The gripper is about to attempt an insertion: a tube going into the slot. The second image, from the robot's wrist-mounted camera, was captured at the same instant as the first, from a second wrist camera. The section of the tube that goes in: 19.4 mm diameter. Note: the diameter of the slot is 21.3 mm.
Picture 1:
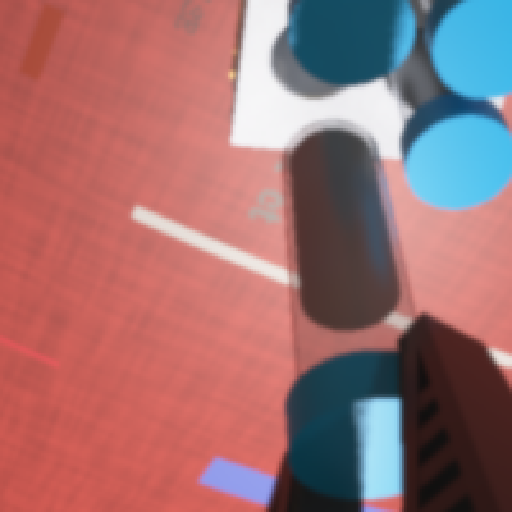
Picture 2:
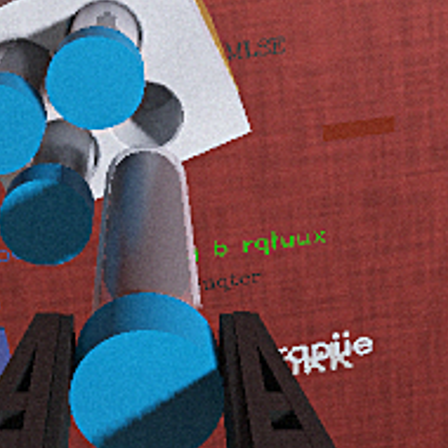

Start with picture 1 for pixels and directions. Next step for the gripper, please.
It's lined up and straight, so slide it straight in.
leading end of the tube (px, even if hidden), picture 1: (330, 157)
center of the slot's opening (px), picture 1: (316, 57)
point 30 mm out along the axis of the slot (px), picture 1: (326, 127)
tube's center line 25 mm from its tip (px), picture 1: (342, 239)
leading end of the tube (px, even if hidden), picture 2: (145, 179)
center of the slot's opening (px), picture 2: (144, 117)
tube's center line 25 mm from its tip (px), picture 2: (146, 234)
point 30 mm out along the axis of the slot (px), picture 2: (144, 162)
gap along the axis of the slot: 40.2 mm
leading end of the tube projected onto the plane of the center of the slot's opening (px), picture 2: (145, 116)
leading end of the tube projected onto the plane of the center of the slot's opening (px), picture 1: (317, 59)
